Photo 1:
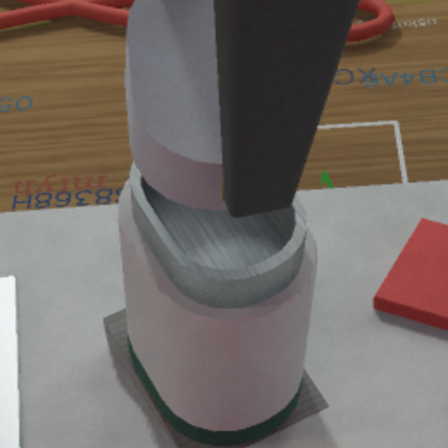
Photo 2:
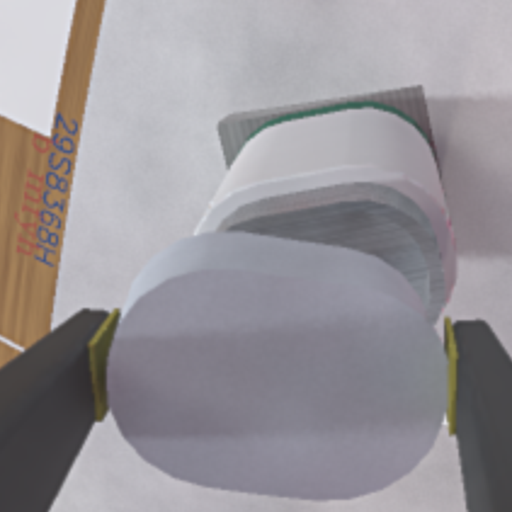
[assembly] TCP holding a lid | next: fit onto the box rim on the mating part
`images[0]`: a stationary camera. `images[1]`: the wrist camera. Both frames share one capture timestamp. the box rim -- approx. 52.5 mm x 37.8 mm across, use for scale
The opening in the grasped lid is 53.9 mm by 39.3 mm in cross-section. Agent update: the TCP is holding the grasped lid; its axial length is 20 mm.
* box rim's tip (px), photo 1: (217, 197)
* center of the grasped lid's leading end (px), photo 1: (212, 112)
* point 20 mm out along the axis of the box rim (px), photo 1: (218, 147)
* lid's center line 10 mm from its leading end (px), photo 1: (216, 88)
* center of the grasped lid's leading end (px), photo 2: (275, 343)
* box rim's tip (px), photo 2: (319, 291)
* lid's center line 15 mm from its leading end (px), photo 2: (278, 379)
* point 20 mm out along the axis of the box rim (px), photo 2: (313, 332)
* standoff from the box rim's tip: 25.7 mm
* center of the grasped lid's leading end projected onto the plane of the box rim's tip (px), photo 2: (288, 289)
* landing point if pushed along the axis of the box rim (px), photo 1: (211, 178)

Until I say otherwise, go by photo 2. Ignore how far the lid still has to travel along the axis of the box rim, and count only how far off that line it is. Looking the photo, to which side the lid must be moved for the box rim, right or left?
Right

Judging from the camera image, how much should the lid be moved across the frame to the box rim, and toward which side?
6.6 mm toward the right

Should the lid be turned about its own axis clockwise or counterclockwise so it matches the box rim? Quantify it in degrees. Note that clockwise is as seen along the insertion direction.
22° counterclockwise

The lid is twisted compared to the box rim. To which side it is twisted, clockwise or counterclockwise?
Clockwise

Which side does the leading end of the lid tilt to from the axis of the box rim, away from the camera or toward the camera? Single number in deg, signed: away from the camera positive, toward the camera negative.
+4

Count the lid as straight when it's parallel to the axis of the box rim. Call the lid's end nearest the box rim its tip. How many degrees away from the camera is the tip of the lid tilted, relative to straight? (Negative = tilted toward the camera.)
4°

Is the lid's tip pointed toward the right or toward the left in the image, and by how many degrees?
Toward the left, 7°

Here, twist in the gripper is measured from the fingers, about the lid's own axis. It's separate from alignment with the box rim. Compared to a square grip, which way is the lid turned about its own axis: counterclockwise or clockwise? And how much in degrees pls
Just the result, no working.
11° clockwise
